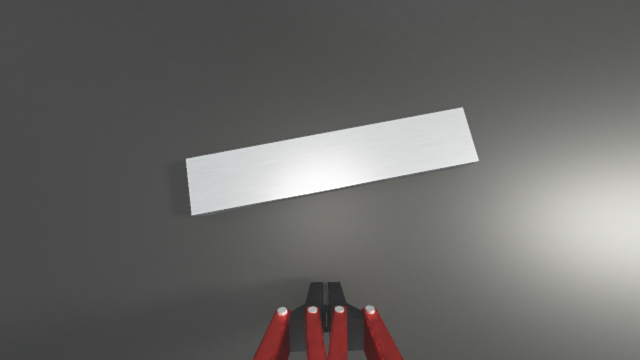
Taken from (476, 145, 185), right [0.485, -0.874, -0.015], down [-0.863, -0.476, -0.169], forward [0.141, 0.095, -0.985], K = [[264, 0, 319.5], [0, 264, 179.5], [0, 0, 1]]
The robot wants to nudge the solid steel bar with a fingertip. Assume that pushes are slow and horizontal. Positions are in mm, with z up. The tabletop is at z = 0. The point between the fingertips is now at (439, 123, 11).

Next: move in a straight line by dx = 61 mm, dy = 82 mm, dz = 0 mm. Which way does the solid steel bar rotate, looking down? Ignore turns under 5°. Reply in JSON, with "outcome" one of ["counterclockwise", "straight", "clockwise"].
{"outcome": "clockwise"}

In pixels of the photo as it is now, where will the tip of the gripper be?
(262, 149)

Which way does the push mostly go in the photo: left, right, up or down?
up

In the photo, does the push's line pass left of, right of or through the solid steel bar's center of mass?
Left of it
